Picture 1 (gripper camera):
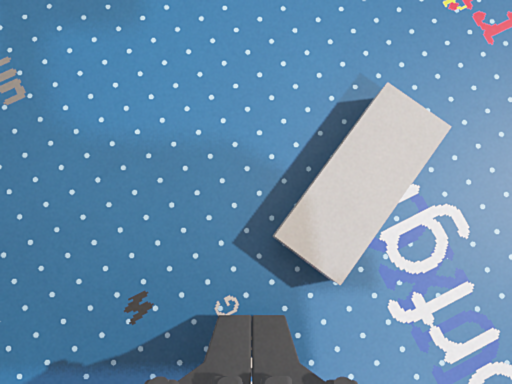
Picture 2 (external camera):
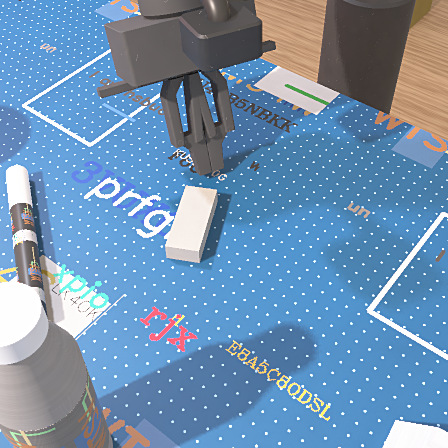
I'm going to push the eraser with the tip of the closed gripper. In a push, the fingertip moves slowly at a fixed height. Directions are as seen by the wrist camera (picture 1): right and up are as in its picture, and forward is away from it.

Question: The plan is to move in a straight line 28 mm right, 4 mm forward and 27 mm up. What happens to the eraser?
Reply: It slides, and turns counterclockwise by about 15° (seen from above).
